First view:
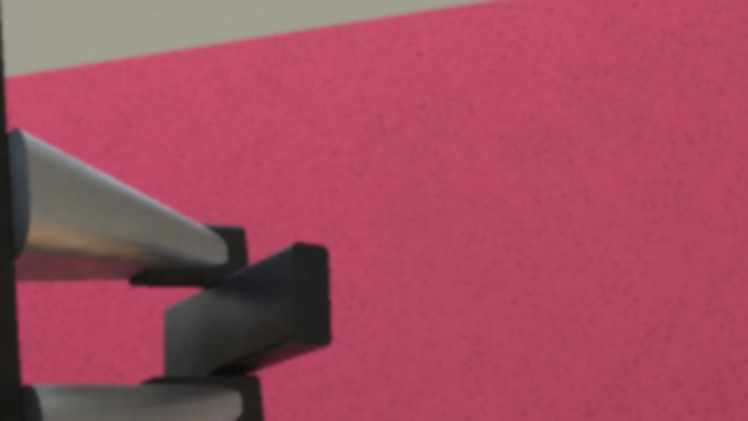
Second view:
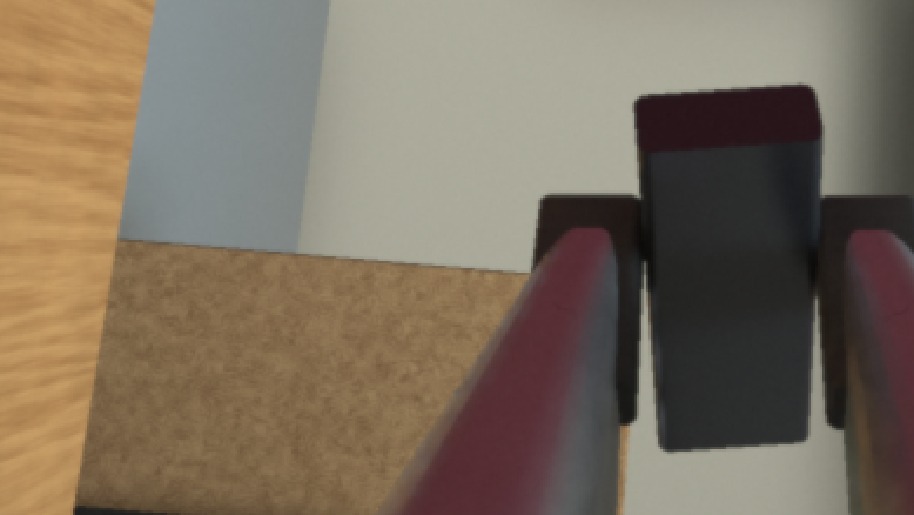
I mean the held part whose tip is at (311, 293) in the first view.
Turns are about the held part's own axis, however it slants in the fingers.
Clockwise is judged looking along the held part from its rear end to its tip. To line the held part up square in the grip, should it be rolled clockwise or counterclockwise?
Clockwise
